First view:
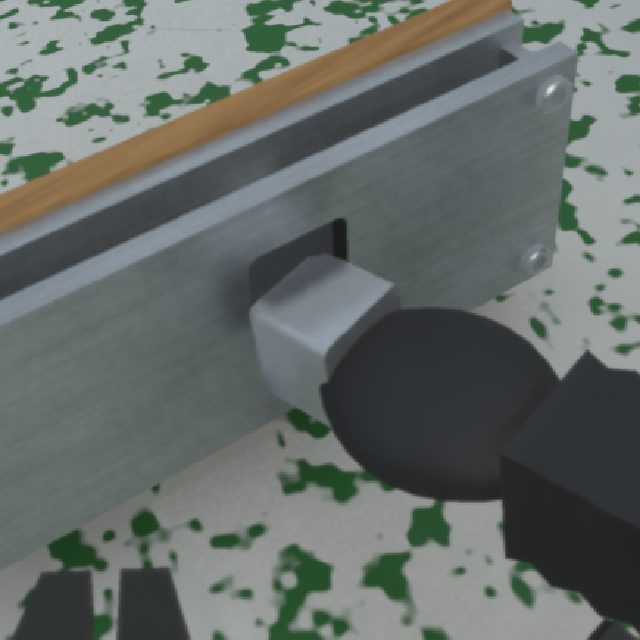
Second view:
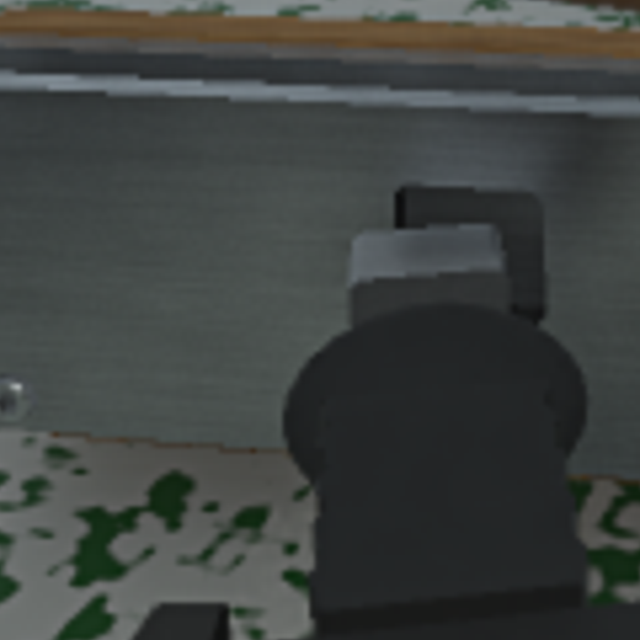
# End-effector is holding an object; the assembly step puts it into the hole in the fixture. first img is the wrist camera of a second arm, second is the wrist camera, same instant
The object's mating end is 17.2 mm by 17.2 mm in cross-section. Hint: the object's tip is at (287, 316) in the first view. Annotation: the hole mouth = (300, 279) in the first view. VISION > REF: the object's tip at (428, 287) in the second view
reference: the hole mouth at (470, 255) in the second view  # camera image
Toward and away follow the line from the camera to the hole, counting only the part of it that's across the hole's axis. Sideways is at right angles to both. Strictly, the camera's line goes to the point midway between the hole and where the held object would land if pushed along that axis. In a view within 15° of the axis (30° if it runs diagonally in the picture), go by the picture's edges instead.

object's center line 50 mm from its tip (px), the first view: (590, 477)
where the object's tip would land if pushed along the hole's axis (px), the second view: (434, 275)
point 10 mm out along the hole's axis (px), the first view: (338, 319)
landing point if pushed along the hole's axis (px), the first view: (277, 305)
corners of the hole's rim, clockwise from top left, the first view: (247, 262), (346, 213), (349, 294), (256, 343)
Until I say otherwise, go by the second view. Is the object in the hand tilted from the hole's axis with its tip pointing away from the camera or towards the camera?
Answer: away
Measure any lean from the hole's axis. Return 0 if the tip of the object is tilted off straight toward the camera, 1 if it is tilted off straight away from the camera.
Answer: 1
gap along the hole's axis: 2.8 mm
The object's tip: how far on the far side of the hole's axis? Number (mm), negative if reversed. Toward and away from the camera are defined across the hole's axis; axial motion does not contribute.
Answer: 4.7
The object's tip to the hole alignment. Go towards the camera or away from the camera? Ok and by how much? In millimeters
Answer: towards, 4.7 mm
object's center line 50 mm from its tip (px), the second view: (445, 529)
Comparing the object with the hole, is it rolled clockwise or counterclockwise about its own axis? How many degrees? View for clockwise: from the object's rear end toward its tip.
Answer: counterclockwise, 1°
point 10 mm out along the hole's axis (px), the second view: (450, 300)
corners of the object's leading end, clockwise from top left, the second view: (362, 235), (487, 224), (493, 339), (370, 350)
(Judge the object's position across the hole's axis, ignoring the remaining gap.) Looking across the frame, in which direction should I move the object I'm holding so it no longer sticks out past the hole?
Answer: To the right.
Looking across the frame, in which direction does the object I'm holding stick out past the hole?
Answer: To the left.
